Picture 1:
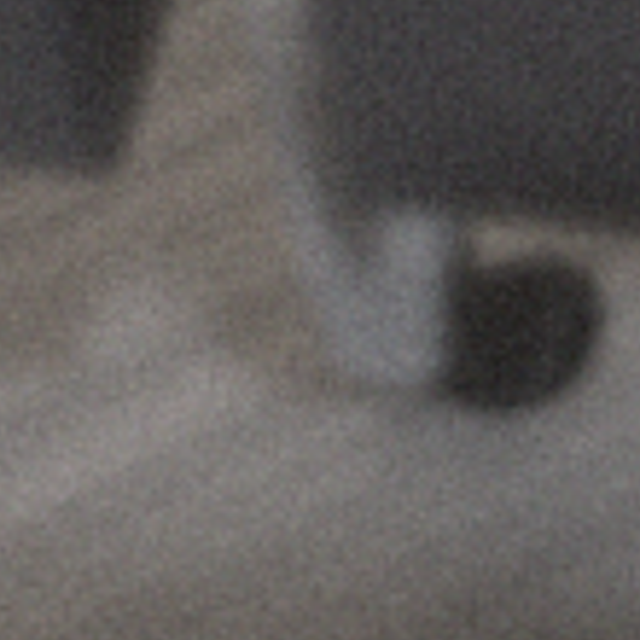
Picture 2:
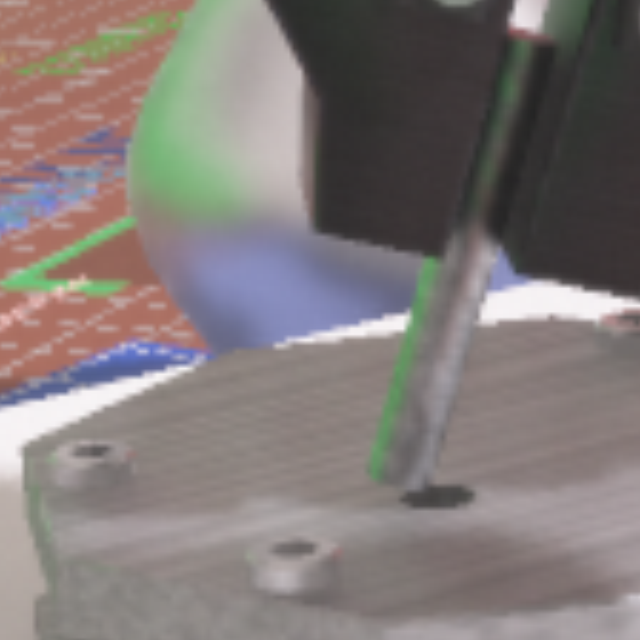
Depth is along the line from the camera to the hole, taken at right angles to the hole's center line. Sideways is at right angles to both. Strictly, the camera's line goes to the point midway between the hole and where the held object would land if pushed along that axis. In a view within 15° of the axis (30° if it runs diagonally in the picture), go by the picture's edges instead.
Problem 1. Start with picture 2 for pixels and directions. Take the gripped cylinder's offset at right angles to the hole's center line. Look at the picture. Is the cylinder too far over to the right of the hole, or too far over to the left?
left
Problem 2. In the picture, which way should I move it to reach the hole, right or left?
right
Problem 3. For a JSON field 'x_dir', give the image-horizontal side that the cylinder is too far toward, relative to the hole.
left
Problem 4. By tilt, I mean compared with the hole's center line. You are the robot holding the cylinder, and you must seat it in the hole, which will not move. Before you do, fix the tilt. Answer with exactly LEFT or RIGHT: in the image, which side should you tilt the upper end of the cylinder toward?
LEFT
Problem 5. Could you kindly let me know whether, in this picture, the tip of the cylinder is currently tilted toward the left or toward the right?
The tip is tilted toward the left.
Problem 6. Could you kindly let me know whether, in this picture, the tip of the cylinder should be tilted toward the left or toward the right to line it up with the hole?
The tip should be tilted toward the right.
